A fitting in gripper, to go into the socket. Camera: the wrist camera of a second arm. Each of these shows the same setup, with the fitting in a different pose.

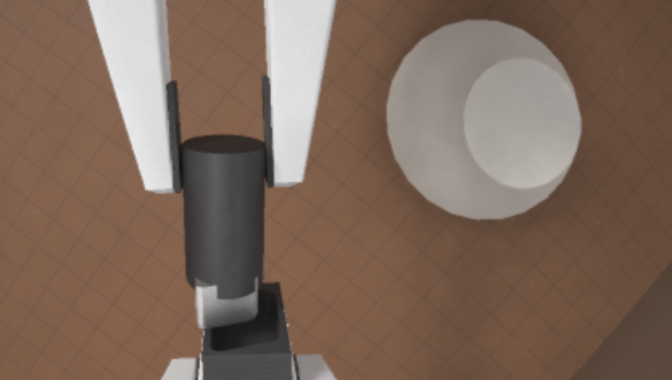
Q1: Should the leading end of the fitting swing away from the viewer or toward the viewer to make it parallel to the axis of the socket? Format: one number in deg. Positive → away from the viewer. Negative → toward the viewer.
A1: +1
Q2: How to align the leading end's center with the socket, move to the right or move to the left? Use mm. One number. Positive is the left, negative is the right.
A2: -5
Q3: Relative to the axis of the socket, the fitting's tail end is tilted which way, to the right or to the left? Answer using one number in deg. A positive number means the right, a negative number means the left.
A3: +2
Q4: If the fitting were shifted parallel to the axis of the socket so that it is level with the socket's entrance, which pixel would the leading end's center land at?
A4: x=224, y=306

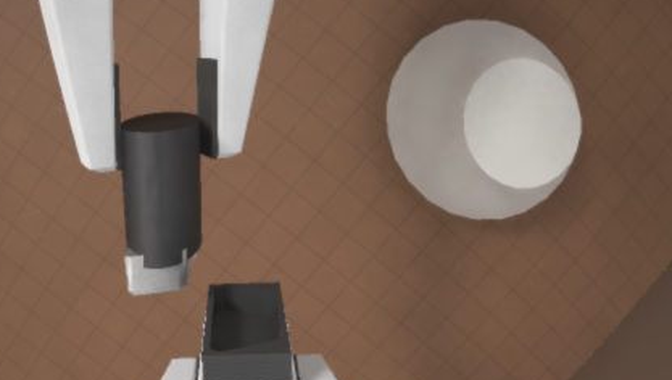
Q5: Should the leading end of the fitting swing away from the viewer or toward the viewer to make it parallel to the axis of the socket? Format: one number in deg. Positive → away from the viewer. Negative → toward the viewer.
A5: -2
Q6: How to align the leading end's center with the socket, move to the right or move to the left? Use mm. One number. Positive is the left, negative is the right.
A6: -19
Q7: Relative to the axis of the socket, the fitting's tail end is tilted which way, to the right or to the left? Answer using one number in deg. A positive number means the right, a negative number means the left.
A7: +2
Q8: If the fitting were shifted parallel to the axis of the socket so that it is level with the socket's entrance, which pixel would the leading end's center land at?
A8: x=168, y=292

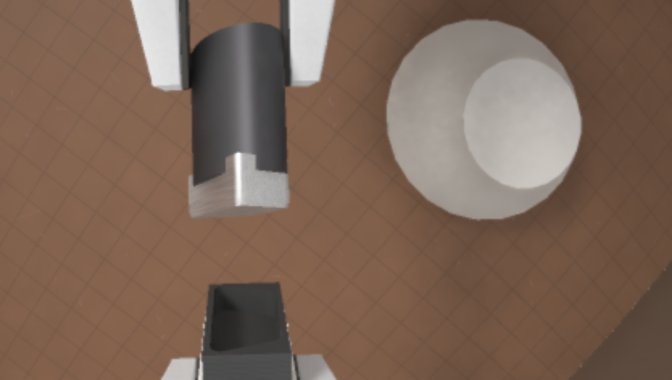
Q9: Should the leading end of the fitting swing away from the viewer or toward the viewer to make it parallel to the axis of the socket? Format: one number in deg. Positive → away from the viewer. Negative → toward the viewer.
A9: +21
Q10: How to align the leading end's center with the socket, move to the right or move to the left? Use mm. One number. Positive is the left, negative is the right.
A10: -1
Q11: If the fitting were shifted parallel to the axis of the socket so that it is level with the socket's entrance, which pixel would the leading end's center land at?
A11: x=242, y=315

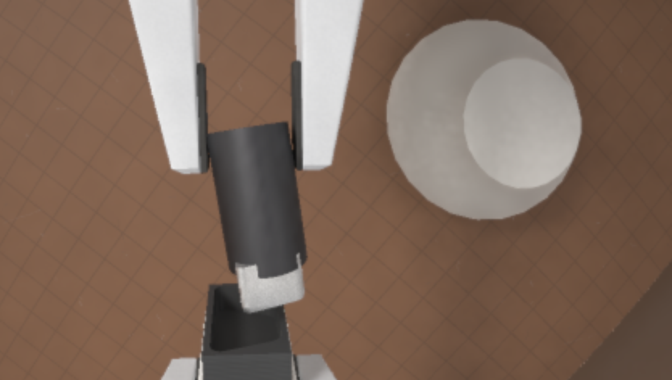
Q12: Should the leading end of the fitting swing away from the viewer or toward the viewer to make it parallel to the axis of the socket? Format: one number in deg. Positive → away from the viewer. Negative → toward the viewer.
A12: +8
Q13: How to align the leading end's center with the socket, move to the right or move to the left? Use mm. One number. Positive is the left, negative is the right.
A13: +6
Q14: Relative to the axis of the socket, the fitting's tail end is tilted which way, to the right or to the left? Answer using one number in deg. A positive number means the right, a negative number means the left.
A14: -8
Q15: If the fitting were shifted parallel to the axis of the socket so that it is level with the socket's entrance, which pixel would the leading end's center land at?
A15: x=272, y=309

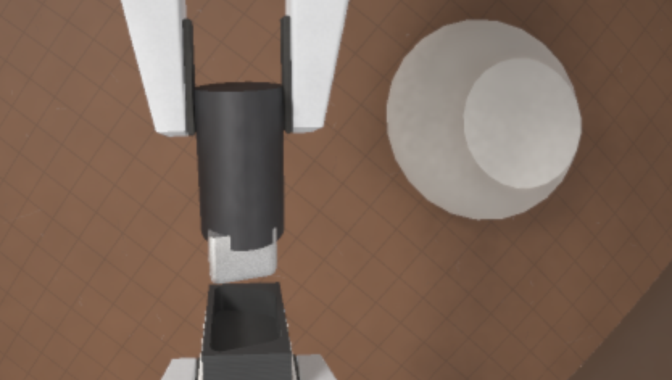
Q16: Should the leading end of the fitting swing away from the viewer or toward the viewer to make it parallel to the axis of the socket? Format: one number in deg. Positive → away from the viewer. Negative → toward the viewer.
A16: 0
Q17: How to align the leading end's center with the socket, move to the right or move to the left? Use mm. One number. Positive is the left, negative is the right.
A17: 0
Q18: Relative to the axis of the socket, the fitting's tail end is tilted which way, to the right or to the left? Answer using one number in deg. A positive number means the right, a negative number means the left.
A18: 0
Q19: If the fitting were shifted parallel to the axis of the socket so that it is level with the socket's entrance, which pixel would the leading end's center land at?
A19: x=245, y=314

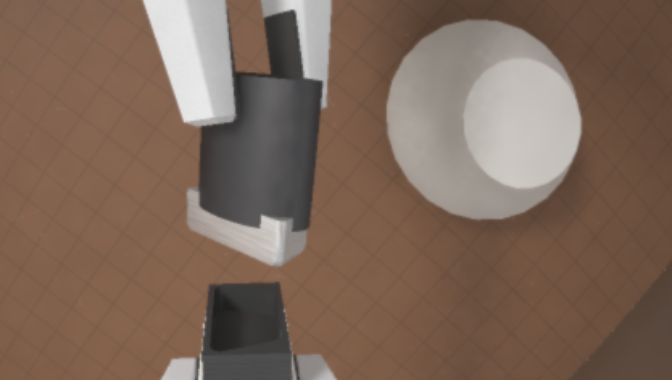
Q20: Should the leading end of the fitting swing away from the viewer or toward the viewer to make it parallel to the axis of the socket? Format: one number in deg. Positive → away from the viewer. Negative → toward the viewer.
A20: 0
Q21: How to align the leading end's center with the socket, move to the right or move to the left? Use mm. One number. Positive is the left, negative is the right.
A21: +1
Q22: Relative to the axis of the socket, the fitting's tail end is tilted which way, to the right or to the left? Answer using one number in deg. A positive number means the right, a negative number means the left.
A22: +5
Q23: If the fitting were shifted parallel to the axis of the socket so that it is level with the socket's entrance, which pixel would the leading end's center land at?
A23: x=251, y=307

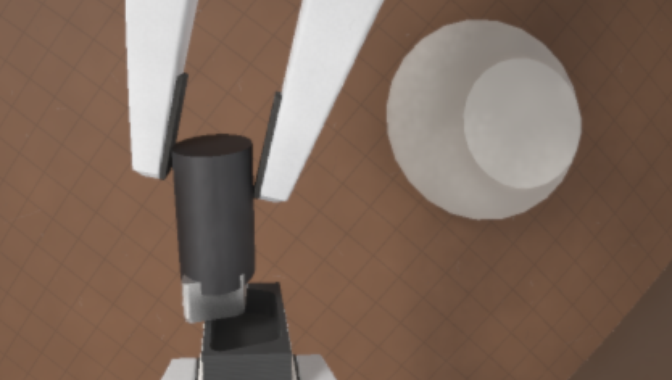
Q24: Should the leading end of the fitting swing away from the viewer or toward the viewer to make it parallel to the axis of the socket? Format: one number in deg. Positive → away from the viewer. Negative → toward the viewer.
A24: 0
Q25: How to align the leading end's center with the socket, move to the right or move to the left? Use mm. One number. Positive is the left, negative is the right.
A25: -6
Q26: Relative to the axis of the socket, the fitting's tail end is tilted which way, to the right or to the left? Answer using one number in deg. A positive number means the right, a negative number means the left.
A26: 0
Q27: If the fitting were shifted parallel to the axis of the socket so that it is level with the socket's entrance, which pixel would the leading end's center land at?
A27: x=219, y=297

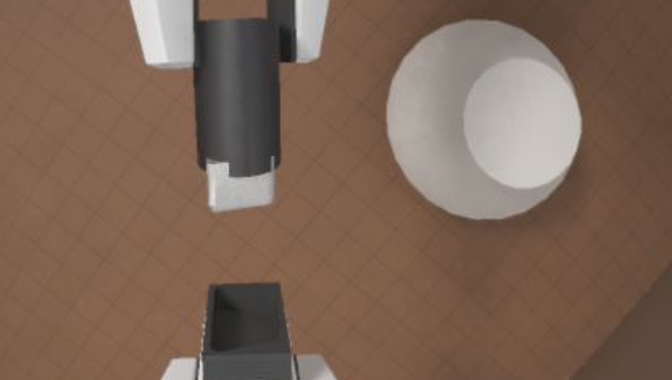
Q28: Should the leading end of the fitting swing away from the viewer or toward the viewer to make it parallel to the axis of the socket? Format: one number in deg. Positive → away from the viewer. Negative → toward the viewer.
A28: -2
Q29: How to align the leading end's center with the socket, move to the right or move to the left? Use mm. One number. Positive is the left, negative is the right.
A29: 0
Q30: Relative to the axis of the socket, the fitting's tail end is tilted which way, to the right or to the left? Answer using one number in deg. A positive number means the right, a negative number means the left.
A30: 0
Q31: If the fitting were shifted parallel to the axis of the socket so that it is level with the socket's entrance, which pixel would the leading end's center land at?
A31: x=243, y=305
